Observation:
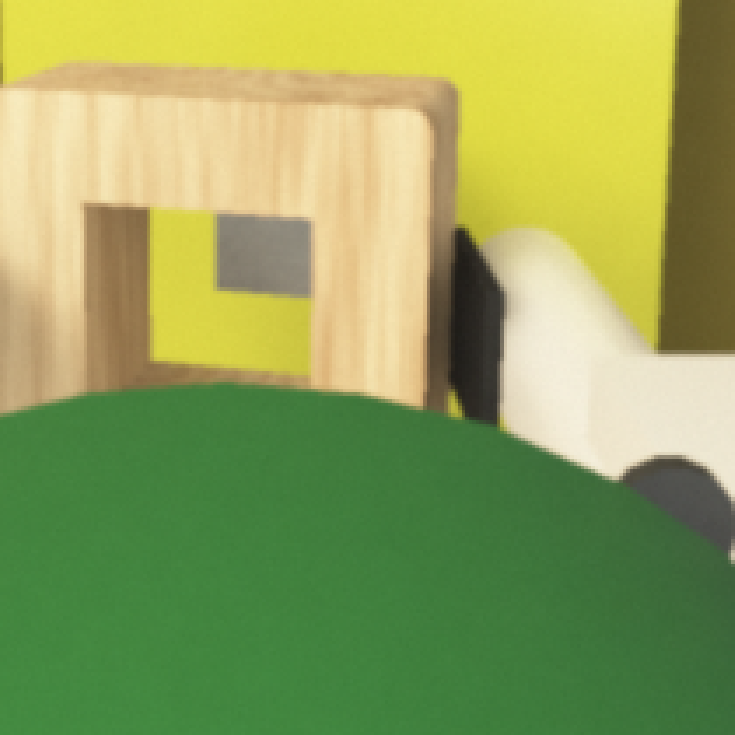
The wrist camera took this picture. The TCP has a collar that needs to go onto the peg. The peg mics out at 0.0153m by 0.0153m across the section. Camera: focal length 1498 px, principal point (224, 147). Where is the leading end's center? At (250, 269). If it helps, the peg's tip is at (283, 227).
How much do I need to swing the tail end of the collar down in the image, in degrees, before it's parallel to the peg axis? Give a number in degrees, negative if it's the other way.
0
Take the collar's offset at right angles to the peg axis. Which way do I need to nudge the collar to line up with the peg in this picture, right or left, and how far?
Right, 3.1 mm
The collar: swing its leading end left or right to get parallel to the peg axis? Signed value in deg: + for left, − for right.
0
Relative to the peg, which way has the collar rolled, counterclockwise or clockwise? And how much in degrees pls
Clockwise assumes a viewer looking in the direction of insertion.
0°
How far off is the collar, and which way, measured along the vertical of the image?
4.3 mm toward the bottom
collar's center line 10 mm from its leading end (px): (224, 296)
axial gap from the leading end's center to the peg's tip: 2.3 mm
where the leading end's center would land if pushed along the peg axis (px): (256, 263)
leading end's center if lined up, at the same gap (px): (278, 232)
